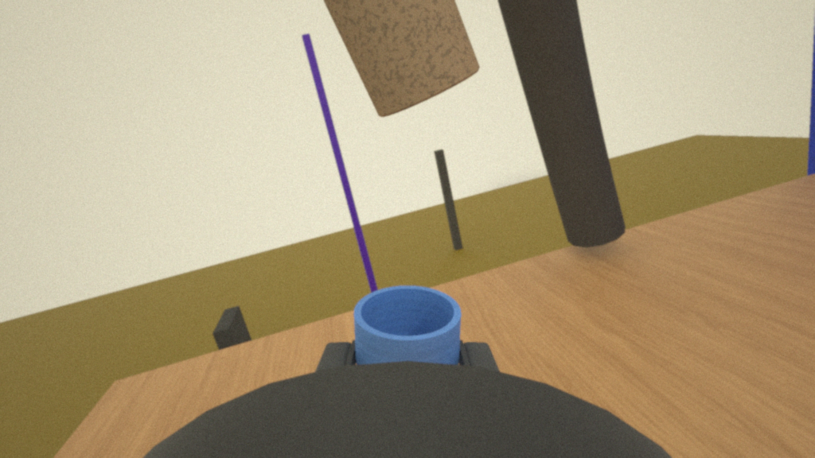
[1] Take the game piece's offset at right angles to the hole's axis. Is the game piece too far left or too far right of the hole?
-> right

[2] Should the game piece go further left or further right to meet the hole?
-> left

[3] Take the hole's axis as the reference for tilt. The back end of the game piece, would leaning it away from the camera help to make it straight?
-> Yes

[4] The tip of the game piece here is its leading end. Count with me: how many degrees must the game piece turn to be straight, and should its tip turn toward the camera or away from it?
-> 3.9 degrees, toward the camera.

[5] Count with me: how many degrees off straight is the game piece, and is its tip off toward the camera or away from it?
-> 3.9 degrees, away from the camera.

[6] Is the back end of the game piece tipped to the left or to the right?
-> left

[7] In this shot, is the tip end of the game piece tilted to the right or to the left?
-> It's tilted to the right.
